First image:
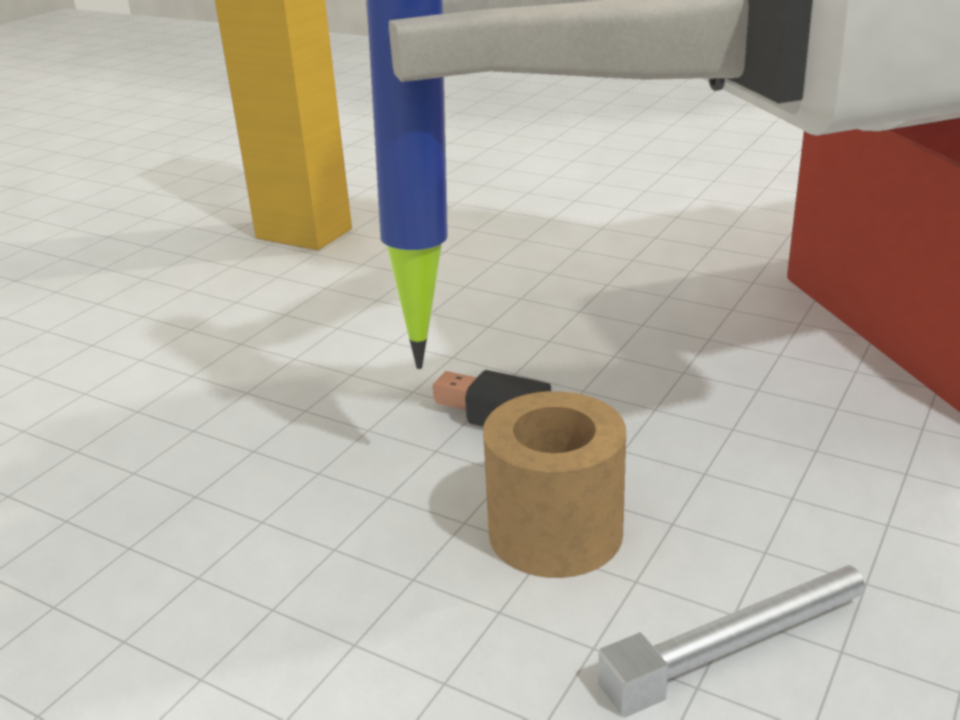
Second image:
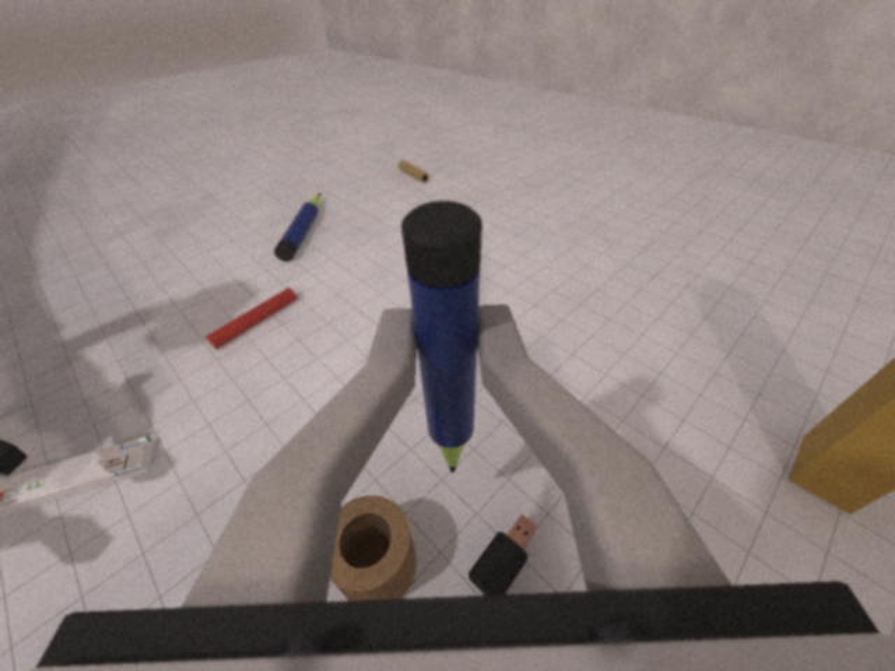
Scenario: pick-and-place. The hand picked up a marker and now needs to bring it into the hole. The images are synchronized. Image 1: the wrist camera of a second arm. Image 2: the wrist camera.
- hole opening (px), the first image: (554, 429)
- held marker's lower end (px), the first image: (419, 367)
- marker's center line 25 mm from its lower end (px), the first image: (415, 275)
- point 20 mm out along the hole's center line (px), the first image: (553, 352)
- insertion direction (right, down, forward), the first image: [0.05, 0.86, 0.50]
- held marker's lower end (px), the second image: (452, 471)
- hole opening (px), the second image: (365, 539)
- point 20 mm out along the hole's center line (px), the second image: (354, 518)
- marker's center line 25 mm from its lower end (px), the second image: (451, 440)
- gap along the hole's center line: 3.1 mm
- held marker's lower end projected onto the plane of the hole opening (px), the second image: (452, 474)
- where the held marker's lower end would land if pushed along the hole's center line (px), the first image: (420, 378)
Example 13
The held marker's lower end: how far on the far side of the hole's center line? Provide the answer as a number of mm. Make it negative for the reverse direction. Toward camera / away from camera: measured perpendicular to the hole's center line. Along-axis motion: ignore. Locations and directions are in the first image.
+25.5
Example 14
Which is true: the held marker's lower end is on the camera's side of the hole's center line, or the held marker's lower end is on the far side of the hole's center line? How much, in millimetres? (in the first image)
25.5 mm to the far side
